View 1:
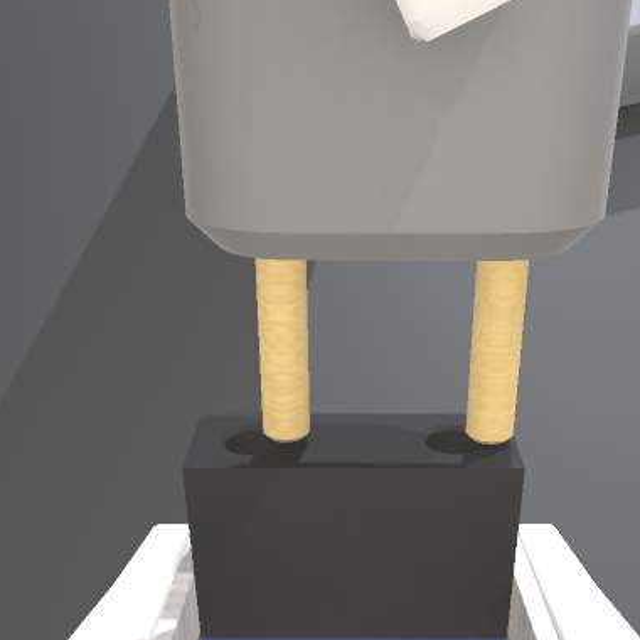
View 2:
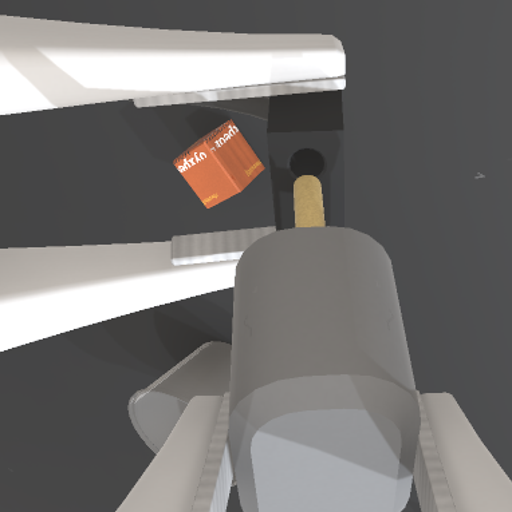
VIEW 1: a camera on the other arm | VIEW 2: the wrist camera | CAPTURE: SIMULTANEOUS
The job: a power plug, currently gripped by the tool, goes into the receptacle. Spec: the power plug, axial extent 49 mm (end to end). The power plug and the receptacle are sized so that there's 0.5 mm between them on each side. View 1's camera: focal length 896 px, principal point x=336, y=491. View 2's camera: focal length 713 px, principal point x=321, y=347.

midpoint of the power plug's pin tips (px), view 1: x=387, y=436
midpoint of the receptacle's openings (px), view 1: x=353, y=439
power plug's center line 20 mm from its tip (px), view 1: x=392, y=217
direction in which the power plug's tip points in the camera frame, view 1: [0.01, 0.89, 0.46]
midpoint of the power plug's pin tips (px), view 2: x=308, y=233
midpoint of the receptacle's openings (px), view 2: x=309, y=215
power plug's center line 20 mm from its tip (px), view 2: x=314, y=315
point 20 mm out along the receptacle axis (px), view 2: x=309, y=297
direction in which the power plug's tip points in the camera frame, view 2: [-0.06, -0.72, 0.69]
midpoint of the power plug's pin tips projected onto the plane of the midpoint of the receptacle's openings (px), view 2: x=308, y=231
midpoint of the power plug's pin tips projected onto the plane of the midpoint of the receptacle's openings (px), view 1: x=387, y=440
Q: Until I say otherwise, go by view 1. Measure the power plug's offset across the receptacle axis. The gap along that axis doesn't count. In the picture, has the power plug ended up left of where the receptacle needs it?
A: No
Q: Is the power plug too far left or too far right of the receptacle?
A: right
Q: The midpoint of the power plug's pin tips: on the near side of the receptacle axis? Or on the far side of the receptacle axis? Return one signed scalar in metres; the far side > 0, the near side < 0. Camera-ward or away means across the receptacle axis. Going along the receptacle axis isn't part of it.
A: -0.0003
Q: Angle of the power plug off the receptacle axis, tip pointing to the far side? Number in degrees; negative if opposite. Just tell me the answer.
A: -3
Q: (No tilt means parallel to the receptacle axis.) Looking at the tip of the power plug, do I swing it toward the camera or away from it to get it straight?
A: Away
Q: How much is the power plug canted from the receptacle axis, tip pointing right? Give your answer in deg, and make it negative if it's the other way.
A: 0
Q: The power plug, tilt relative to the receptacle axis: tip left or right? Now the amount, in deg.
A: 0°
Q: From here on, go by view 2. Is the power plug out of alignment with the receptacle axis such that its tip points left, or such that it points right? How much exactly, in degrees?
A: 3° left
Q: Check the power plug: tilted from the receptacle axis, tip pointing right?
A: no
